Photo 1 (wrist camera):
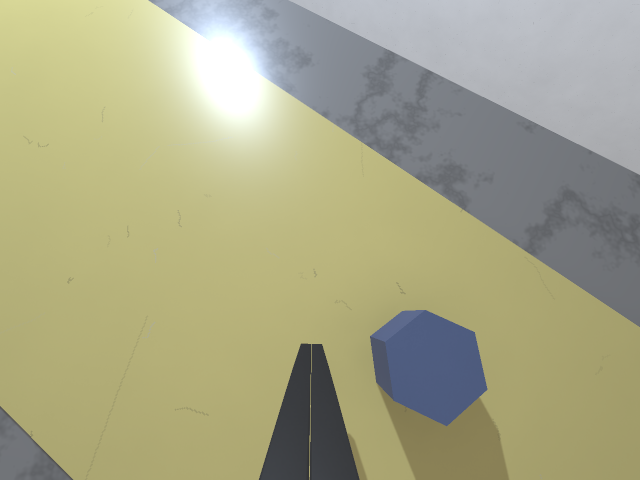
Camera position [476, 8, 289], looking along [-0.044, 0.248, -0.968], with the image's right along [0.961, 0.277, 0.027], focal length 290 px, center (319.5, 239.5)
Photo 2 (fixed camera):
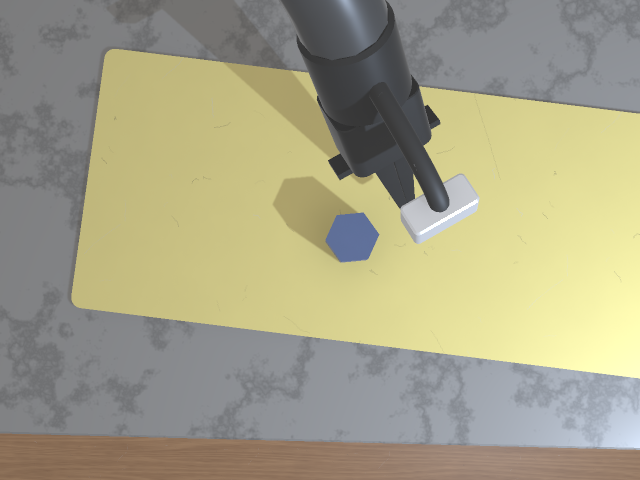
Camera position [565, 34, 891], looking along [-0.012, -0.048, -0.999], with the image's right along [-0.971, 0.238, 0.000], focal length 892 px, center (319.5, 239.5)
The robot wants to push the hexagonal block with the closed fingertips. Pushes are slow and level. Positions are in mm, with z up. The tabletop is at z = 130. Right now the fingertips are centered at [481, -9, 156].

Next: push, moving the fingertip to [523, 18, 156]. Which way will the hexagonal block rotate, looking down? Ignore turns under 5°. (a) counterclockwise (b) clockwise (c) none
b

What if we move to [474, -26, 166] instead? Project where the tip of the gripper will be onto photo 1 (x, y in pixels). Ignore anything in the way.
[281, 402]

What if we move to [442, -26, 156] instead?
[211, 370]

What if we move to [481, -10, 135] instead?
[310, 353]

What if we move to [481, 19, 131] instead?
[325, 297]

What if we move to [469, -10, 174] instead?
[278, 358]

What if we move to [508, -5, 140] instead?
[367, 361]
